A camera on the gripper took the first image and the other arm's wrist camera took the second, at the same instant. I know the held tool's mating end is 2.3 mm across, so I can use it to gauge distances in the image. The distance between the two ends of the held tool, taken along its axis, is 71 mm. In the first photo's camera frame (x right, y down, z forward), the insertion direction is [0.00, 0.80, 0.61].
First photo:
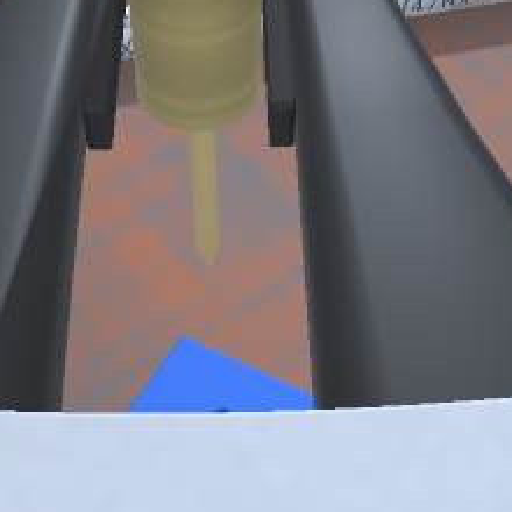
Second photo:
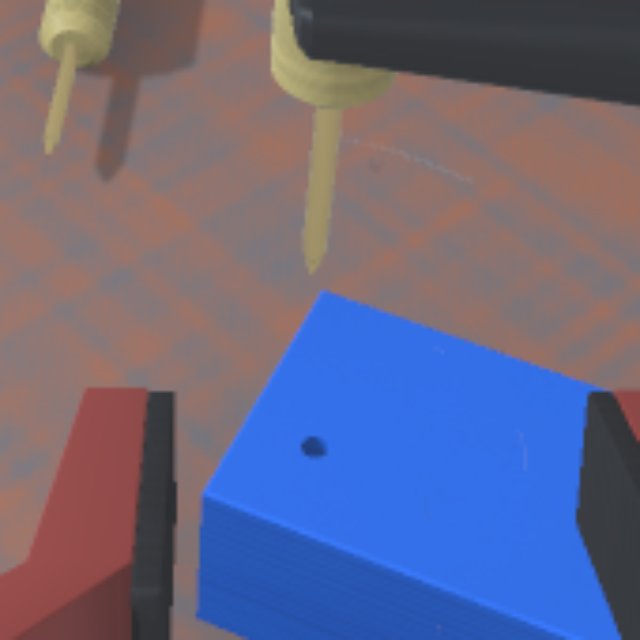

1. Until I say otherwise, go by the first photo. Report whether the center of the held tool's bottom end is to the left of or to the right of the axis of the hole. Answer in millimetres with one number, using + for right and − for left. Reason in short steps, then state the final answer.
Leading end at (209, 266), hole at (222, 418)
Gap along the axis ≈ 27.1 mm
Pushed straight in, it lands at (217, 401)
Its miss has a component of 4.1 px left
Scale that way ≈ 8.46 px/mm
Offset = 4.1 / 8.46 = 0.5 mm
So: -0.5
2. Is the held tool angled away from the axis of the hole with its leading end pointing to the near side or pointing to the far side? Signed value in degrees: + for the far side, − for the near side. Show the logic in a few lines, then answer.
If it were straight, the held tool would be seen about 37° from end-on
It's seen about 37° from end-on
Its tail end leans 37 - 37 = 0°
So: 0
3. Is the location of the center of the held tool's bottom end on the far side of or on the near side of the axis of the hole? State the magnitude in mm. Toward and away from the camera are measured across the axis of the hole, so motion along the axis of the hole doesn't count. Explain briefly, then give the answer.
The first photo: leading end at (209, 266), hole at (222, 418)
The second photo: leading end at (311, 274), hole at (314, 447)
Let g be the gap along the axis, d the offset away from the first photo's camera, and s the offset to the right in the first photo
s ≈ -0.5 mm
In the first photo it looks 15.5 mm out along the axis: 0.49 g + 0.87 d = 15.5
In the second photo it looks 16.0 mm out along the axis: 0.62 g - 0.21 d + 0.75 s = 16.0
Solving: g = 27.2 mm, d = 2.5 mm
So: far side, 2.5 mm
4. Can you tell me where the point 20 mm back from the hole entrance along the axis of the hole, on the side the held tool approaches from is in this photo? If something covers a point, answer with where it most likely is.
(217, 325)
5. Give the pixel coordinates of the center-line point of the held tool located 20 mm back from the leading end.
(201, 127)
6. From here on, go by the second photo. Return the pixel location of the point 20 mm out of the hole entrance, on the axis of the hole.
(330, 319)
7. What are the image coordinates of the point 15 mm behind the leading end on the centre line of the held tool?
(324, 154)
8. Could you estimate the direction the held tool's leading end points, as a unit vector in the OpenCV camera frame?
[-0.02, 0.65, 0.76]
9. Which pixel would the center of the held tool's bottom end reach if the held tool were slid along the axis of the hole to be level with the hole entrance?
(292, 453)
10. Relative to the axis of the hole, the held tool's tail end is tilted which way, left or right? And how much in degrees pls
0°
